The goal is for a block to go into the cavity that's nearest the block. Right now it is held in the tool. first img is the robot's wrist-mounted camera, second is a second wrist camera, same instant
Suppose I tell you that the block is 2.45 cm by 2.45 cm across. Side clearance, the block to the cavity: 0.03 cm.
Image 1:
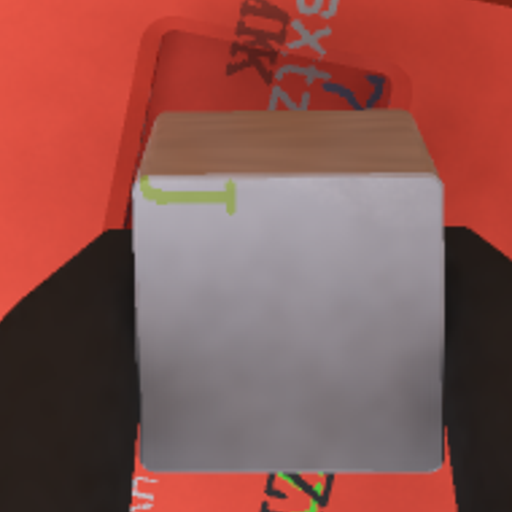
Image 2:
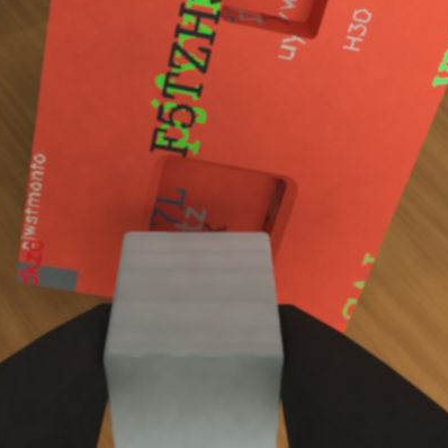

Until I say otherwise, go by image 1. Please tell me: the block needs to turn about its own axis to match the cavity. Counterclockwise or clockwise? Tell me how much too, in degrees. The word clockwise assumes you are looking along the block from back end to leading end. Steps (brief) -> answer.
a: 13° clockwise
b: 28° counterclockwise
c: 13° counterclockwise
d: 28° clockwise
Across its leading end, its midline runs from [156, 237] to [415, 236]
Matched to the cavity, that would run from [159, 209] to [412, 263]
So it's rolled about 13° counterclockwise
Answer: a

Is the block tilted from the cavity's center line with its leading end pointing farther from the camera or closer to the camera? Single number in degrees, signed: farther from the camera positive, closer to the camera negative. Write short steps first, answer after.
Leading end at [285, 236]
20 mm back along its center line: [288, 305]
If it were straight, that would be at [284, 326]
The difference has a component of 20.9 px closer to the camera
At about 11.32 px/mm, that's 20.9 / 11.32 = 1.8 mm
Its back end leans asin(1.8 / 20) = 5° that way, so its leading end points farther from the camera
Answer: +5

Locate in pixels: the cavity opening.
[254, 168]

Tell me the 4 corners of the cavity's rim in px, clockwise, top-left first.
[161, 31], [396, 81], [344, 300], [116, 252]

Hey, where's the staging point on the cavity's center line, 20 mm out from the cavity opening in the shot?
[249, 237]

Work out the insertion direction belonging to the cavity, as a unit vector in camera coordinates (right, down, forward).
[0.07, -0.19, 0.98]

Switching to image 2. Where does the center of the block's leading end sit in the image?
[197, 283]

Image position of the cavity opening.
[213, 225]

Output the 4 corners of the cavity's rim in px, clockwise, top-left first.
[164, 162], [290, 185], [257, 283], [141, 264]

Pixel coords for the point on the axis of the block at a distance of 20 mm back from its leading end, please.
[194, 382]

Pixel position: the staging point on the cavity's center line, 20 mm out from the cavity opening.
[216, 293]

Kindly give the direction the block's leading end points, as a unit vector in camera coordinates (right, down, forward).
[0.01, -0.51, 0.86]

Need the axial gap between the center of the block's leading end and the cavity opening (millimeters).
18.2 mm

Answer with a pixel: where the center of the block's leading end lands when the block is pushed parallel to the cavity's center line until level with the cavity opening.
[196, 223]

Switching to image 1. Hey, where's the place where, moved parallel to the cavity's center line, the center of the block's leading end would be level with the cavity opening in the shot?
[286, 173]
